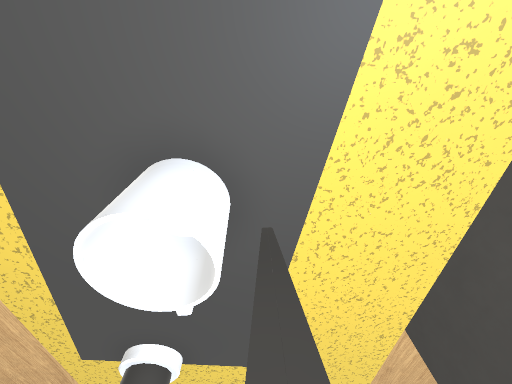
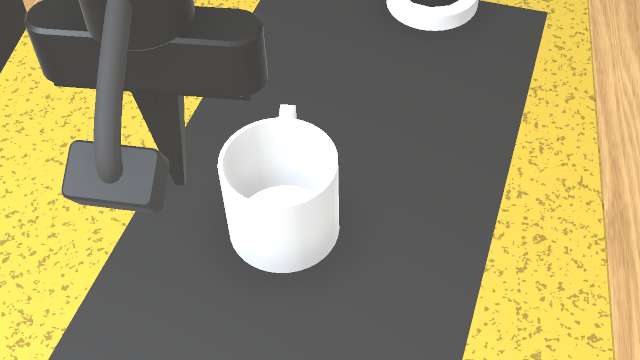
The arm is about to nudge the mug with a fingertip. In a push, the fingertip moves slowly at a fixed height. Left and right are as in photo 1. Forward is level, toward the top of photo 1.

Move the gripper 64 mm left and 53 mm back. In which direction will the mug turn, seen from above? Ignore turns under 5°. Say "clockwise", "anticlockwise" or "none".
clockwise

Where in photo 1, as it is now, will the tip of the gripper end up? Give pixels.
[188, 281]

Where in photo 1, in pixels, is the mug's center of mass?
[175, 228]

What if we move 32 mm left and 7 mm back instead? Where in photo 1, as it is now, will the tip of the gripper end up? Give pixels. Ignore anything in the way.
[222, 237]

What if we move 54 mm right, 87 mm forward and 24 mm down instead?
[353, 92]
